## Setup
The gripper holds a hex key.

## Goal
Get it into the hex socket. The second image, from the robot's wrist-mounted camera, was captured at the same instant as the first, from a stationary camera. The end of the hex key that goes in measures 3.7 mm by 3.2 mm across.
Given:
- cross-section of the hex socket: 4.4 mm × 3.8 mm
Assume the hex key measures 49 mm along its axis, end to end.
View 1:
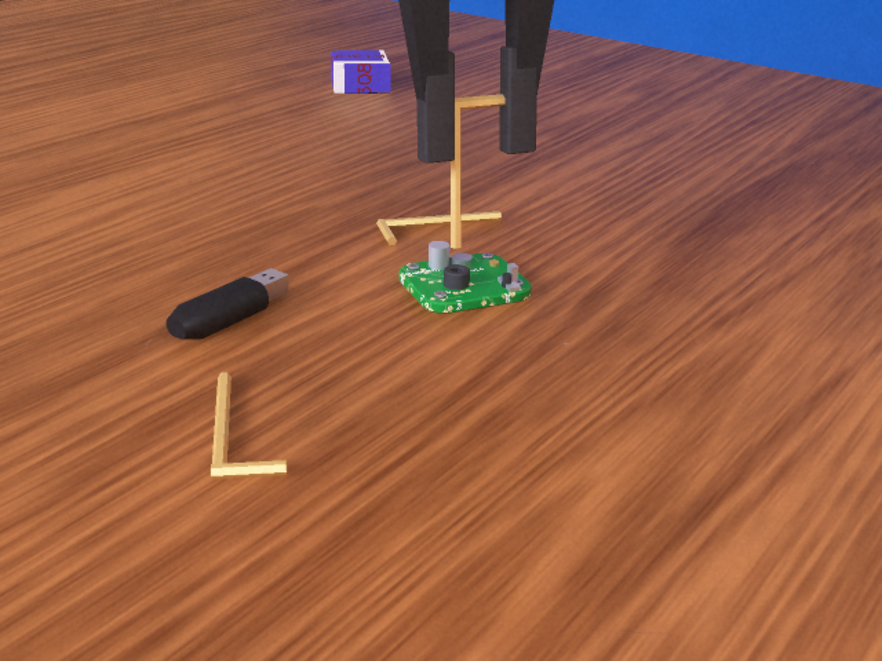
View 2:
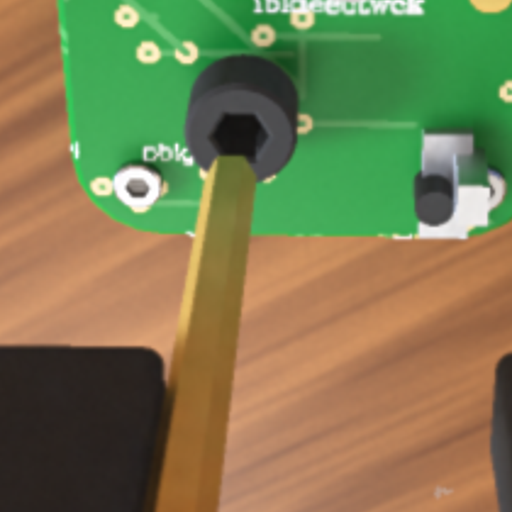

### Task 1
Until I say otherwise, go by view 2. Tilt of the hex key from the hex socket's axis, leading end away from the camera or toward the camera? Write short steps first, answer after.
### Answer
Leading end at (231, 175)
30 mm back along its center line: (200, 383)
If it were straight, that would be at (201, 429)
The difference has a component of 43.5 px toward the camera
At about 13.83 px/mm, that's 43.5 / 13.83 = 3.1 mm
Its rear end leans asin(3.1 / 30) = 6° that way, so its leading end points away from the camera
Final answer: Away
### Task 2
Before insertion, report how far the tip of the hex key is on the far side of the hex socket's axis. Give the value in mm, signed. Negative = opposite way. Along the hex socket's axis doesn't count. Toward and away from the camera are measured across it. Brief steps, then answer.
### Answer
View 2: leading end at (231, 175), hex socket at (240, 137)
View 1: leading end at (456, 247), hex socket at (456, 269)
Let g be the gap along the axis, d the offset away from view 2's camera, and s the offset to the right in view 2
s ≈ -0.3 mm
In view 2 it looks 2.8 mm out along the axis: 0.47 g + 0.88 d = 2.8
In view 1 it looks 7.2 mm out along the axis: 0.91 g - 0.39 d + 0.12 s = 7.2
Solving: g = 7.6 mm, d = -0.9 mm
Final answer: -0.9
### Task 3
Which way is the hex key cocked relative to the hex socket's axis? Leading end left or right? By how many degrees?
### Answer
Right, 1 degree
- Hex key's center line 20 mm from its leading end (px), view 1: (455, 188)
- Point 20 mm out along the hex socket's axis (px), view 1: (459, 213)
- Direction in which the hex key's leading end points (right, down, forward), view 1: [0.01, 0.93, 0.36]
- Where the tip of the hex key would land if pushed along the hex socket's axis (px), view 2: (237, 127)
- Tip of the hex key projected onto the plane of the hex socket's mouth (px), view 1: (455, 268)
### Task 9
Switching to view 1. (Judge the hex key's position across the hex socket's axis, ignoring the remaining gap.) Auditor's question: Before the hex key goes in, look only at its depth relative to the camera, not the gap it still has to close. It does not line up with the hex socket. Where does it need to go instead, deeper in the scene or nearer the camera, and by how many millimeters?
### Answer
Nearer the camera, 0.7 mm
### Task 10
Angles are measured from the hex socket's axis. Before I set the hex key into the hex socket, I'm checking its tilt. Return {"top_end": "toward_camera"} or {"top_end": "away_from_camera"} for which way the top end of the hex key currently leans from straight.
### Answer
{"top_end": "away_from_camera"}
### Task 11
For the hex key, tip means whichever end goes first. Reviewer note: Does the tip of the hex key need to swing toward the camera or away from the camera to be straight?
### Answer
The tip needs to swing 6° away from the camera.
